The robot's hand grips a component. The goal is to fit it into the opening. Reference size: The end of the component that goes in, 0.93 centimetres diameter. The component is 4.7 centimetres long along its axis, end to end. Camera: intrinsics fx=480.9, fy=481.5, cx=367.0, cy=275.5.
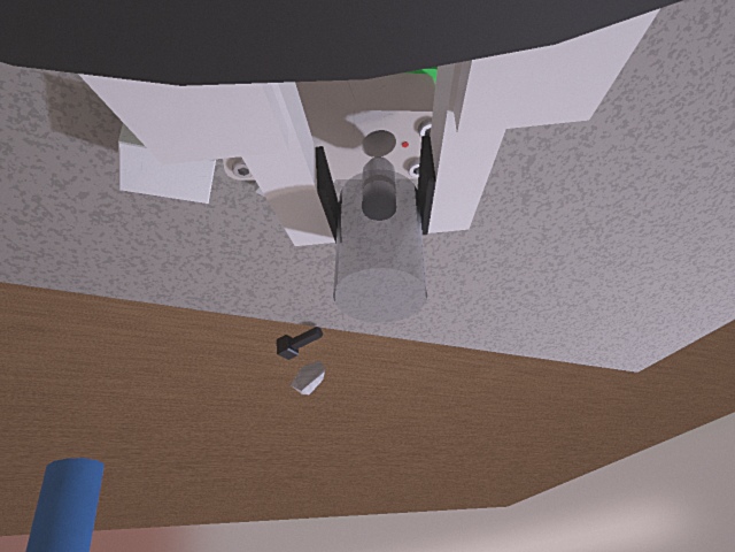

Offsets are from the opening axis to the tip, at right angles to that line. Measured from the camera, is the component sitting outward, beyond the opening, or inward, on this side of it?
Outward
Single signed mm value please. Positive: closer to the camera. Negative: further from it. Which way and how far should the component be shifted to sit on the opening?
2.1
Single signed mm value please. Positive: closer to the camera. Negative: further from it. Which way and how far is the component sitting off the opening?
-2.1
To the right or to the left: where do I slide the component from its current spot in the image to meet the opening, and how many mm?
To the right, 1.4 mm
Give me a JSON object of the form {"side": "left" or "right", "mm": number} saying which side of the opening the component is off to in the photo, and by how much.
{"side": "left", "mm": 1.4}
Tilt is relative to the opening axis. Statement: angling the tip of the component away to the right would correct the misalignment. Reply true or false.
false
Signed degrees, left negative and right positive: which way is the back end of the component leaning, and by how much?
-7°
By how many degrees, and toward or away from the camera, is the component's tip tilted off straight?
7 degrees, away from the camera.
